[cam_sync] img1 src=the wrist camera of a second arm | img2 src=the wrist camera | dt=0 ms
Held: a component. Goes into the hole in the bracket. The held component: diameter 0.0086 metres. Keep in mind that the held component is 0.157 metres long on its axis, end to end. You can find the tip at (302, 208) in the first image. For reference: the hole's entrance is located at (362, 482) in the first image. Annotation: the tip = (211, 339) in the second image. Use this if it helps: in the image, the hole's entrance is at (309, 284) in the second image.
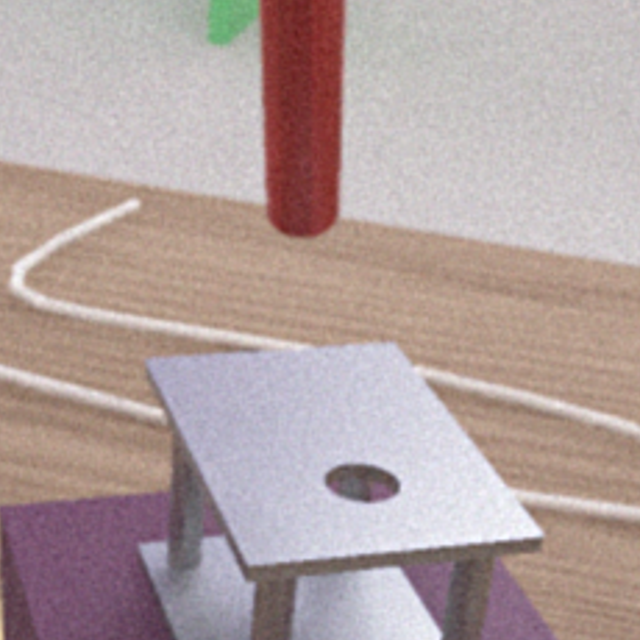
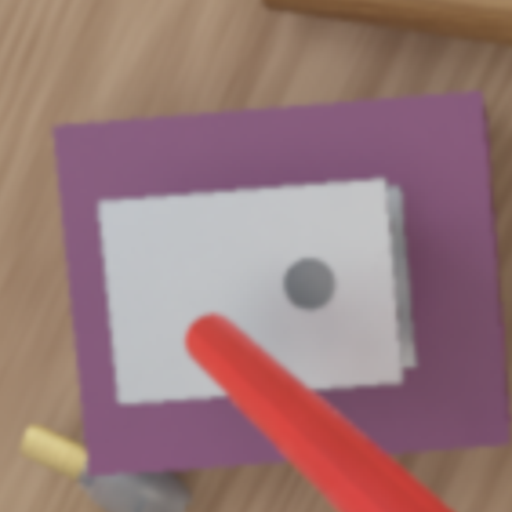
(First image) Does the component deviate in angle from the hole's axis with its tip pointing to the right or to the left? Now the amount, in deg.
3 deg right
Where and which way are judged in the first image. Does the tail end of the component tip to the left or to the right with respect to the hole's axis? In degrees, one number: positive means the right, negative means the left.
-3
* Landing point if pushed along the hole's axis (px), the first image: (281, 441)
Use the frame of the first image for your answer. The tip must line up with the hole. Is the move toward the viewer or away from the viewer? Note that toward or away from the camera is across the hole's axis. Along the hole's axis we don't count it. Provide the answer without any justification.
Toward
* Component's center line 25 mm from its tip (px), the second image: (258, 383)
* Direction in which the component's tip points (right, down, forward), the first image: [0.03, 0.44, 0.90]
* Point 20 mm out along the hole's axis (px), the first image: (381, 332)
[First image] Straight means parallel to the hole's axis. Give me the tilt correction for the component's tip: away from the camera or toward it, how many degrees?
Toward the camera, 29°
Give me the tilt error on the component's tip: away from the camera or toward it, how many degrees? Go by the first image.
Away from the camera, 29°
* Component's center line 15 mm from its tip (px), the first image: (302, 116)
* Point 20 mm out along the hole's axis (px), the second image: (290, 288)
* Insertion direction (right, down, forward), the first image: [-0.07, 0.82, 0.57]
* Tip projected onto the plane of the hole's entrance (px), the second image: (249, 327)
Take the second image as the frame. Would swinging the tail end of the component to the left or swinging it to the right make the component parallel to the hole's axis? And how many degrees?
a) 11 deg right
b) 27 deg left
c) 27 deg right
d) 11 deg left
b
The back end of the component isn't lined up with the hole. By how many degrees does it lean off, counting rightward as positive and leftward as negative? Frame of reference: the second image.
+27°
